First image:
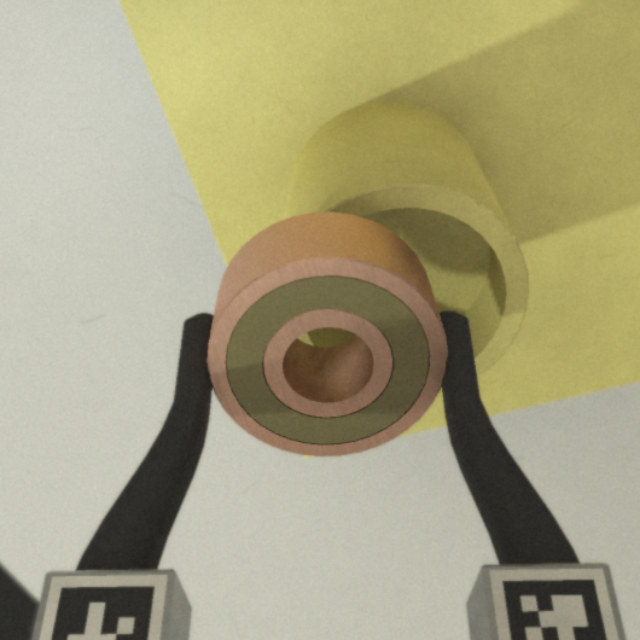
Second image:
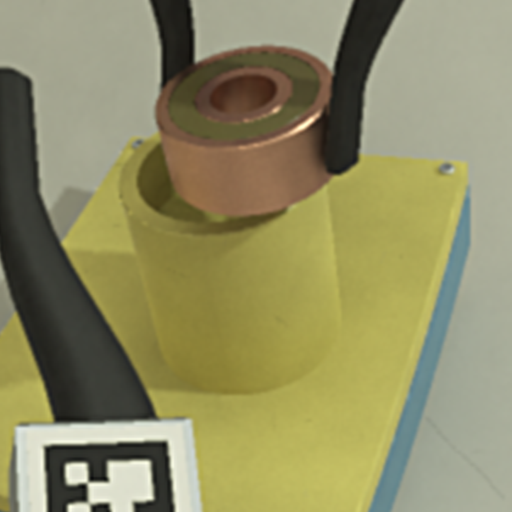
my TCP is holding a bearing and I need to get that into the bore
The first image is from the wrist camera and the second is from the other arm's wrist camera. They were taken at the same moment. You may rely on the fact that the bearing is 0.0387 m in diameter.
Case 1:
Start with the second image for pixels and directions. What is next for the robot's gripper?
Move the bearing 9 mm to the left and 13 mm further from the camera. Then push it straight in.
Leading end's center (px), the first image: (325, 312)
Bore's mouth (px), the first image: (403, 303)
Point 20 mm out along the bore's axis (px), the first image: (413, 361)
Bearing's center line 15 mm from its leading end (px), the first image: (327, 359)
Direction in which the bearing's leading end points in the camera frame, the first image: [-0.04, -0.54, 0.84]
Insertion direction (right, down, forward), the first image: [-0.02, -0.54, 0.84]
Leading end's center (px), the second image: (256, 158)
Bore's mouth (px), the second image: (219, 167)
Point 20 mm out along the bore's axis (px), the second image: (204, 96)
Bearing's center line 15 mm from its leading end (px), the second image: (245, 101)
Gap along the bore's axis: 10 mm
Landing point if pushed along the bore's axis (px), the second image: (262, 193)
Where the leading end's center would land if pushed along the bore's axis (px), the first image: (325, 286)
